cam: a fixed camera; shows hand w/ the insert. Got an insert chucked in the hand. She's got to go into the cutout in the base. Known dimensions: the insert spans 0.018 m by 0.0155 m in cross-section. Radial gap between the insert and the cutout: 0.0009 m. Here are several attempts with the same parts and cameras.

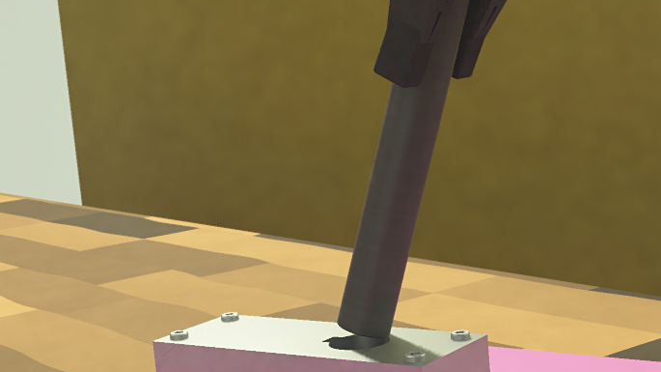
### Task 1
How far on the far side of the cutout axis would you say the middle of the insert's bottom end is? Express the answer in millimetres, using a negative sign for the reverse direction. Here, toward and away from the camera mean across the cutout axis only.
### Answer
5
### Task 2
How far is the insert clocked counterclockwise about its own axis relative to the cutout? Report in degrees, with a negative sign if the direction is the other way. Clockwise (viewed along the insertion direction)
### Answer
-23
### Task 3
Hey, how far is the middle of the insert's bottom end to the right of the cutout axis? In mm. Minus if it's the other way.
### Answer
1
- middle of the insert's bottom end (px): [363, 328]
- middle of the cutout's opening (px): [359, 341]

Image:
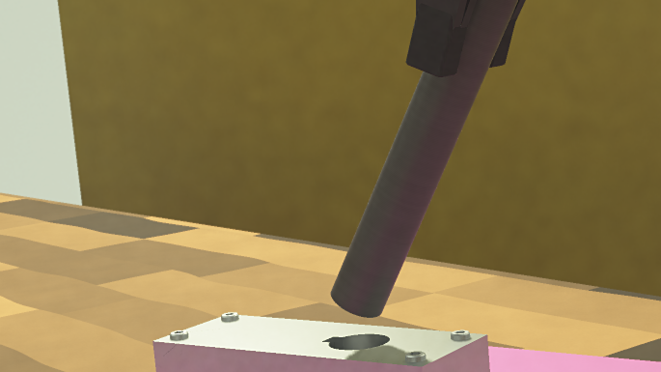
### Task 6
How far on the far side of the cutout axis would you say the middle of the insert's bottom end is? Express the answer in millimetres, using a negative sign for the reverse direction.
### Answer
0
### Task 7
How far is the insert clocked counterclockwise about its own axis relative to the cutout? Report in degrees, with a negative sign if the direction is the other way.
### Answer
-30
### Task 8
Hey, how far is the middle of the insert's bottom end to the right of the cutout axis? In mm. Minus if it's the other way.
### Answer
0
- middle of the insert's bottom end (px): [356, 303]
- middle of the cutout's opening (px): [359, 341]

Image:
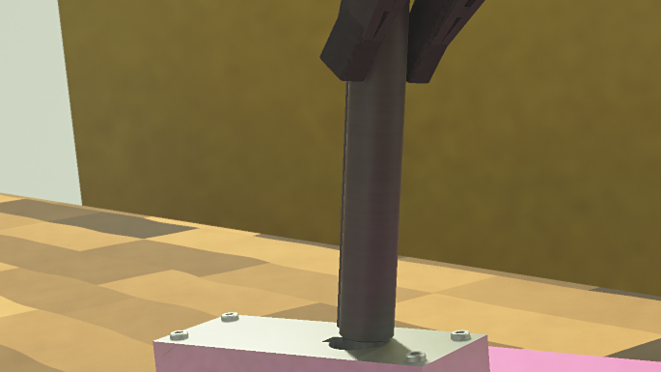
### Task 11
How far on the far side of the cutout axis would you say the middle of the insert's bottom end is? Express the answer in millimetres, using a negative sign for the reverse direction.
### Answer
0
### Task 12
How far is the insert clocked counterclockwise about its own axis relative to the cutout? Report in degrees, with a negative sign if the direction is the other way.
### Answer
-12
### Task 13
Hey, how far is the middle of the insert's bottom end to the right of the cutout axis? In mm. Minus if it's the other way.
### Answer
2
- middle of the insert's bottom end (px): [366, 334]
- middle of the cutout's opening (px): [359, 341]

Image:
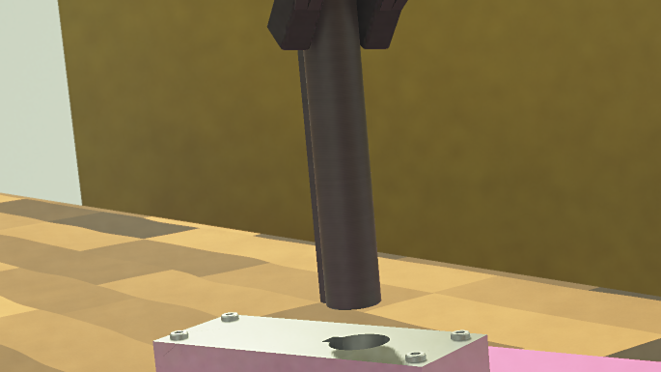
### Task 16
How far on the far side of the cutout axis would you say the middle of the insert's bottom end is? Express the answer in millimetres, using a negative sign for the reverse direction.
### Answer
0
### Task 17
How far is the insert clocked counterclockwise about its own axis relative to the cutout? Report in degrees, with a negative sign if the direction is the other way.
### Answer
0
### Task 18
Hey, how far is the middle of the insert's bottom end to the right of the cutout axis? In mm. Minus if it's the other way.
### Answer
-1
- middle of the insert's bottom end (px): [354, 303]
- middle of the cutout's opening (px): [359, 341]

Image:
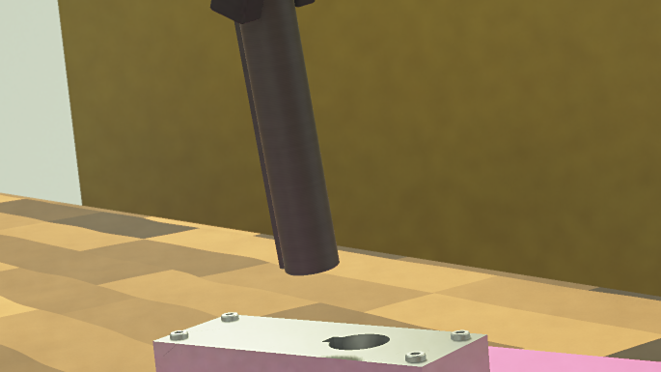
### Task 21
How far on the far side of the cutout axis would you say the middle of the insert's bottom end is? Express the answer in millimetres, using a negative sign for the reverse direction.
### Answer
5
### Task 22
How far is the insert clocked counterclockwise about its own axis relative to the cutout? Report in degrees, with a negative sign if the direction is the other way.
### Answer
0
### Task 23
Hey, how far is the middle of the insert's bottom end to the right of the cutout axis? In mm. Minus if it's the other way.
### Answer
-11
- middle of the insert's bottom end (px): [312, 267]
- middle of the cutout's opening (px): [359, 341]

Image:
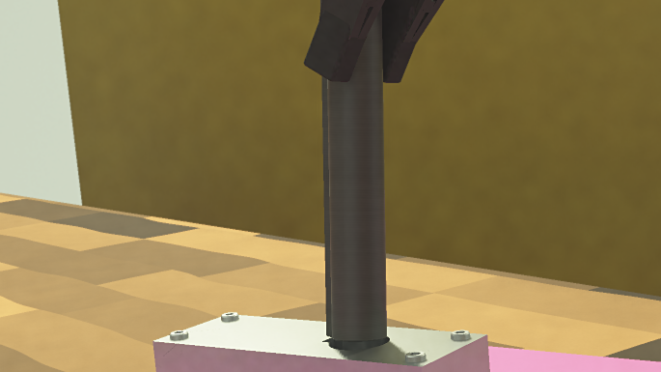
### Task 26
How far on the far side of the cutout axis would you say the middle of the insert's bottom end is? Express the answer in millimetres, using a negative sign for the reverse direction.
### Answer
0
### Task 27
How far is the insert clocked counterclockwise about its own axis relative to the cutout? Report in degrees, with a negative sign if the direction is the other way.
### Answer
-1
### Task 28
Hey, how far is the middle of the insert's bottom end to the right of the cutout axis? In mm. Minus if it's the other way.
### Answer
0
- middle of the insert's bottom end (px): [359, 338]
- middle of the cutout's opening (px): [359, 341]
